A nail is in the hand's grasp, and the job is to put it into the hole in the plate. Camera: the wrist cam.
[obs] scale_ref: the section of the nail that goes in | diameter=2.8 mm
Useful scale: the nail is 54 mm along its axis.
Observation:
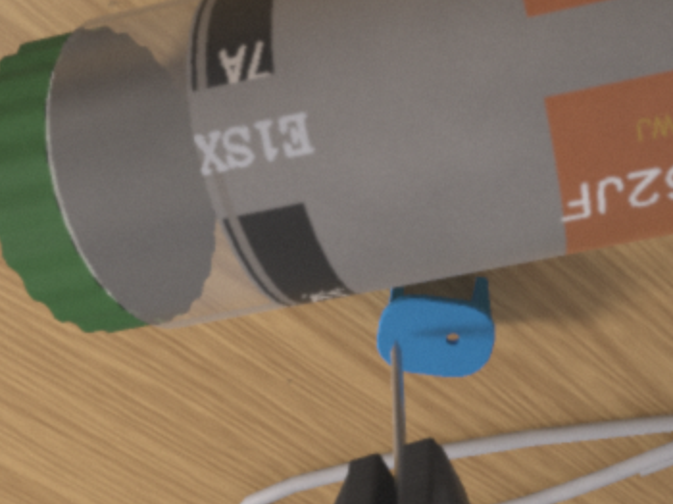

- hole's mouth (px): [453, 339]
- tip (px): [396, 340]
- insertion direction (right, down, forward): [-0.01, -0.44, 0.90]
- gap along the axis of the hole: 2 mm
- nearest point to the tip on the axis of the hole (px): [453, 344]
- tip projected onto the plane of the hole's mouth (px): [396, 335]
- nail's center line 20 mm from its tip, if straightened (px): [390, 399]
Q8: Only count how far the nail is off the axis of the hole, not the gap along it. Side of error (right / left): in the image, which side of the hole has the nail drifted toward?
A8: Left
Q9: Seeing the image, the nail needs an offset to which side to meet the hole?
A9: The right
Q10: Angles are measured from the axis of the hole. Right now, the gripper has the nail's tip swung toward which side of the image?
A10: Left
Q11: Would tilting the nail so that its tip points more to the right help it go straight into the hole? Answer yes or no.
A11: yes
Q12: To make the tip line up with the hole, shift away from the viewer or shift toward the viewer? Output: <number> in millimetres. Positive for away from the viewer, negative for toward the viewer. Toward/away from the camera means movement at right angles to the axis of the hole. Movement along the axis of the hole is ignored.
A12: 1
